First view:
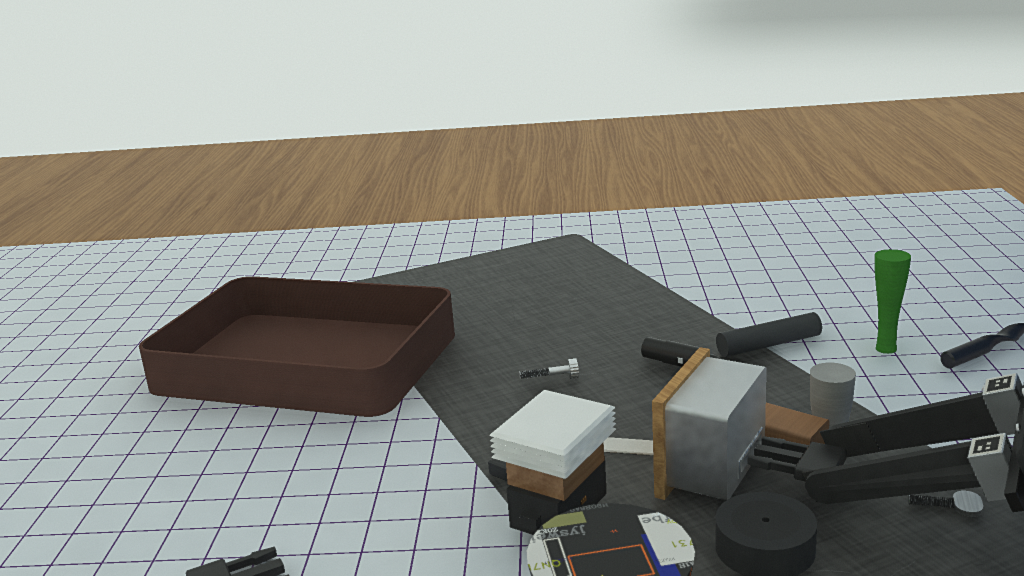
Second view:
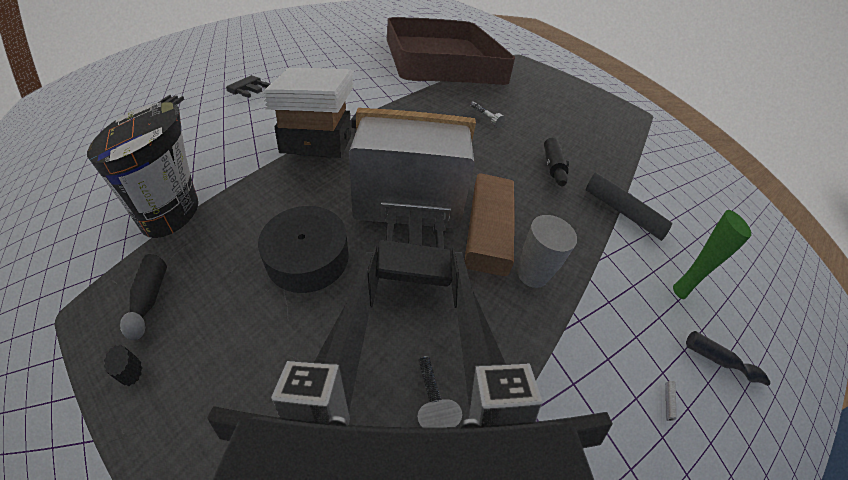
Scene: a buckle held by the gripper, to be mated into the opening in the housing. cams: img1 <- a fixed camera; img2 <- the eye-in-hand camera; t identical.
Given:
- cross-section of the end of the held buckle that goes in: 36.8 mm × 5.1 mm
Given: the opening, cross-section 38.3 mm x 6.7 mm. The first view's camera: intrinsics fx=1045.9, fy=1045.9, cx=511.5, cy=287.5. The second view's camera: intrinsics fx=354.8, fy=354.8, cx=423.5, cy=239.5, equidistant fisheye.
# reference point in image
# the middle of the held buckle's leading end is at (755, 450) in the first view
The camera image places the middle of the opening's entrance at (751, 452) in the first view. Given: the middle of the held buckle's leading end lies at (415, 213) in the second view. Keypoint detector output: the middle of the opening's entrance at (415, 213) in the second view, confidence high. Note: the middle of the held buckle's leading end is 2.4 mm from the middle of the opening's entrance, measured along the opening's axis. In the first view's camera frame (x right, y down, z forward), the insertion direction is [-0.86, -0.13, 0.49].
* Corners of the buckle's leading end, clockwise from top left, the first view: (763, 435), (762, 443), (747, 464), (747, 456)
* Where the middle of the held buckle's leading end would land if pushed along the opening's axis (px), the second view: (415, 210)
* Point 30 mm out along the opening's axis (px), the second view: (412, 249)

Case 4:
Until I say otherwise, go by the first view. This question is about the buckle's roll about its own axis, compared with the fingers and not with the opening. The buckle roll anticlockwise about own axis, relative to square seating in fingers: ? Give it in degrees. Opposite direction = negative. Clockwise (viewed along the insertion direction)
-12

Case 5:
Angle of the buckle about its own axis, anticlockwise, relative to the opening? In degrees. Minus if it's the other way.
-7
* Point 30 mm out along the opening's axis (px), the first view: (801, 463)
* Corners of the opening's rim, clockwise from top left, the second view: (384, 206), (446, 212), (445, 220), (384, 214)

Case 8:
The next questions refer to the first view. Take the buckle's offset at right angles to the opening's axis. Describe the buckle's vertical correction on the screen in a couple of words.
Move it down

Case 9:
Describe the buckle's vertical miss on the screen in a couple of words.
Too far up

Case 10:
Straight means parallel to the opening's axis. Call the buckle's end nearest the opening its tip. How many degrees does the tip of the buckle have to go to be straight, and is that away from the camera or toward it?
2°, away from the camera
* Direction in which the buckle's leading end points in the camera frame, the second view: [0.00, -0.75, 0.66]
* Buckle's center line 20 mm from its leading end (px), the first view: (788, 456)
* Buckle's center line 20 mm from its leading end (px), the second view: (414, 237)
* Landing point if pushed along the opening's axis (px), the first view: (751, 449)
